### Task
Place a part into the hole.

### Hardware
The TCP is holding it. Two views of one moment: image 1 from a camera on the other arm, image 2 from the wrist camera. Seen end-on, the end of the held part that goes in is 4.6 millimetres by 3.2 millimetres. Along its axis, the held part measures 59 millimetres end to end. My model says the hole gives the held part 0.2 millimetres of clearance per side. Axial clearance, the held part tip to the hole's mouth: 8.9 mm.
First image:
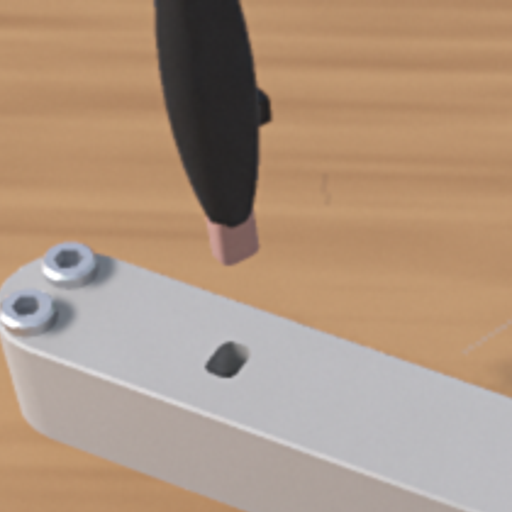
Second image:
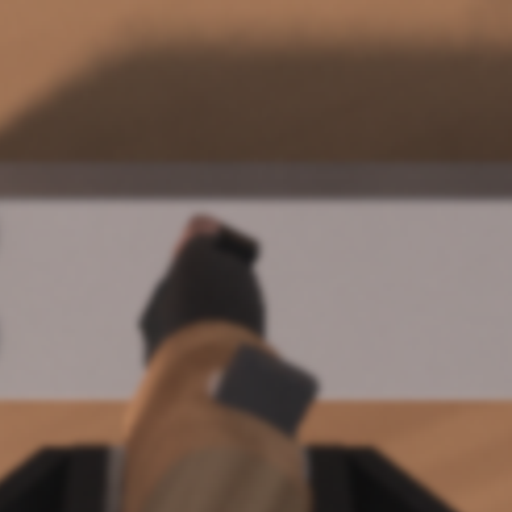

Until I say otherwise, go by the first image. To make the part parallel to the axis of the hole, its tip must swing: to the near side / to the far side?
Near side

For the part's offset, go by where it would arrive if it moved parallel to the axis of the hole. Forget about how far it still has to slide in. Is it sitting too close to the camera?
No

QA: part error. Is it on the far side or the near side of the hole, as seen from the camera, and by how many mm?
Far side, 6.1 mm

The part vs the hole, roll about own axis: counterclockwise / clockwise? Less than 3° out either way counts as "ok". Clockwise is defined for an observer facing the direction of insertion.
Clockwise

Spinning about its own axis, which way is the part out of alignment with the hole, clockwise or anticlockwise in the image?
It's out clockwise.
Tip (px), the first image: (236, 251)
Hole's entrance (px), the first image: (228, 359)
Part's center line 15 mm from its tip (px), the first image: (217, 136)
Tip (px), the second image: (200, 245)
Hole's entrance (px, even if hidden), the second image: (222, 303)
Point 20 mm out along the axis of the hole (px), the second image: (224, 375)
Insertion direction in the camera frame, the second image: [0.00, -0.33, 0.95]
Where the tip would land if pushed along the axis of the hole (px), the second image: (200, 219)
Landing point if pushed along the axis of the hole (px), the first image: (246, 314)

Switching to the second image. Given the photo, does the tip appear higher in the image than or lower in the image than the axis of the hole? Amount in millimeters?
Higher, 6.4 mm

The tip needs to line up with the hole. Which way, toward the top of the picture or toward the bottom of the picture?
Down
